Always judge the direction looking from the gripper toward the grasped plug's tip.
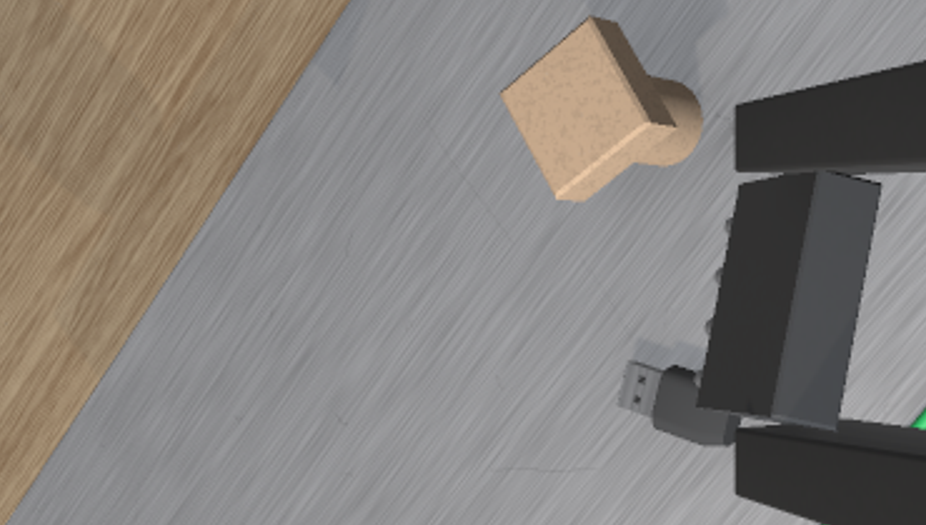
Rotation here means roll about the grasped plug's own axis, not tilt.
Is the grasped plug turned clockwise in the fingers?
Yes

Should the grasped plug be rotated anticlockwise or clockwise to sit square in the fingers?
Anticlockwise
